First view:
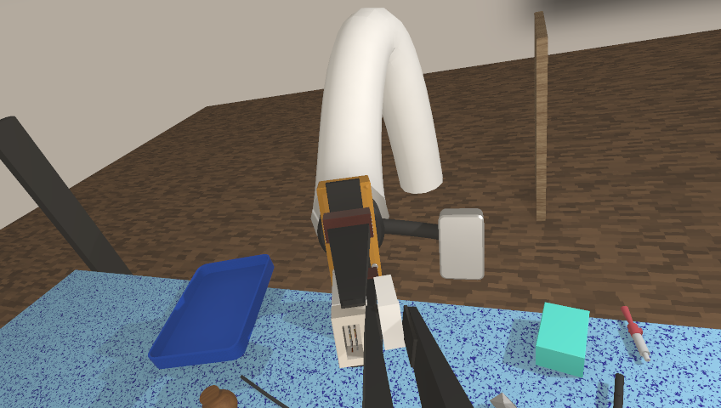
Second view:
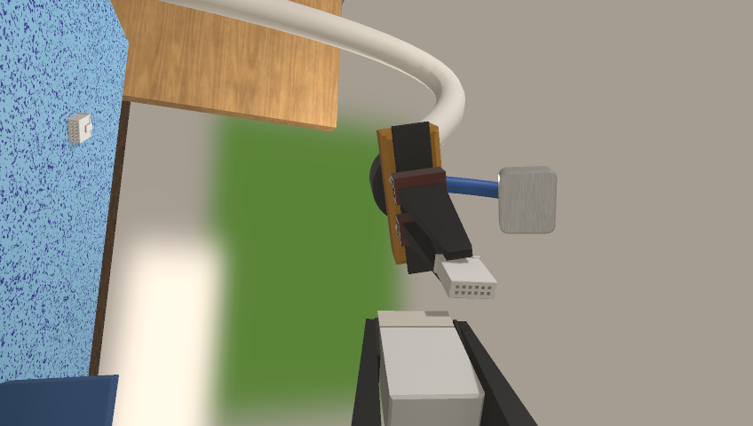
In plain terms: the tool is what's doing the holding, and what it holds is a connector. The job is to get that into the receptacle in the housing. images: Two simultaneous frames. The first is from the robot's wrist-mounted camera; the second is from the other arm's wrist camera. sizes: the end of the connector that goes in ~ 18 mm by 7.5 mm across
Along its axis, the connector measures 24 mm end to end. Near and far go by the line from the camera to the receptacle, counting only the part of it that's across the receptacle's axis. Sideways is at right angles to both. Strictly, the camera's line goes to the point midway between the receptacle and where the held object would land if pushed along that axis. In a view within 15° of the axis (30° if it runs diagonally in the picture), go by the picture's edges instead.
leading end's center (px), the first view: x=384, y=293
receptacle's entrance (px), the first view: x=353, y=342
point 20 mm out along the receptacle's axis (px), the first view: x=354, y=373
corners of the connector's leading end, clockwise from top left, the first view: x=373, y=276, x=390, y=274, x=395, y=309, x=379, y=312
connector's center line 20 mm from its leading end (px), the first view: x=390, y=320
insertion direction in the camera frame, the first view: [-0.05, -0.30, 0.95]
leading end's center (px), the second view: x=473, y=290
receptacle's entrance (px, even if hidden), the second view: x=410, y=329
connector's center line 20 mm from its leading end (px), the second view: x=458, y=267
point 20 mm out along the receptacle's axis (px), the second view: x=403, y=302
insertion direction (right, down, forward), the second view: [0.07, 0.30, -0.95]
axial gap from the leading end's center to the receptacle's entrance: 0.2 mm
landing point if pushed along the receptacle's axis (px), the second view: x=473, y=290
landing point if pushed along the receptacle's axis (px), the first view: x=384, y=293
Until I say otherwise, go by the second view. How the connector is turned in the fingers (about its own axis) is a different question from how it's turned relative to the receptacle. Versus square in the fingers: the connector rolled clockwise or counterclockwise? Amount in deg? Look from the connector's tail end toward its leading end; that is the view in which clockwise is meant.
counterclockwise, 12 degrees
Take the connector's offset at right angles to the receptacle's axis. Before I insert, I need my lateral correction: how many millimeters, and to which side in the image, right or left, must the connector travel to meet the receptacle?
27.9 mm, left
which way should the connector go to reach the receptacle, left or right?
left
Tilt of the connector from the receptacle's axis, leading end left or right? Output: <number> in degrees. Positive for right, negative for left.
0
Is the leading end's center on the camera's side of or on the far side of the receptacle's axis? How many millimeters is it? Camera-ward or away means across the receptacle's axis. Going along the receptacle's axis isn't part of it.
camera's side, 5.3 mm
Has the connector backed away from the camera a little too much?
No
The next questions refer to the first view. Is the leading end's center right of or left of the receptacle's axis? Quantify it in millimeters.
right, 16.6 mm
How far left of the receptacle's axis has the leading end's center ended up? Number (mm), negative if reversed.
-16.6
